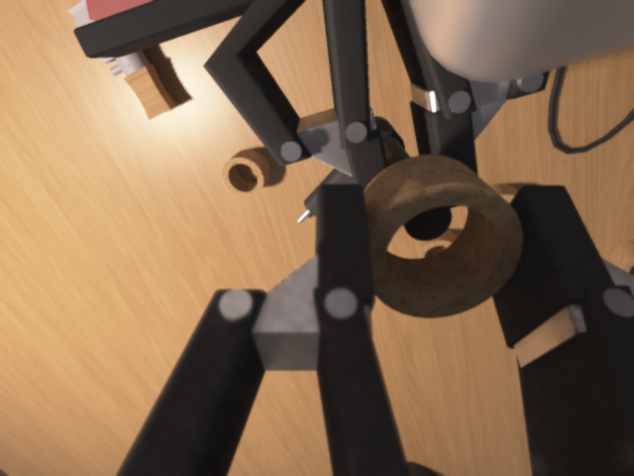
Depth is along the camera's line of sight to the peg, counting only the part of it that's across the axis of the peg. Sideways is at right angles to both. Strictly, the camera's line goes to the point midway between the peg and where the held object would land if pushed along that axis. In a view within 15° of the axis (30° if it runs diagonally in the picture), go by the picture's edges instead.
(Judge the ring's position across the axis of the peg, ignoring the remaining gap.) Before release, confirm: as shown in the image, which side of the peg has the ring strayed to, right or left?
Left
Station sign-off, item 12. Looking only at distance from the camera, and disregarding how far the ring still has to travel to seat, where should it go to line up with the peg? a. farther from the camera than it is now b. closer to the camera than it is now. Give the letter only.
a
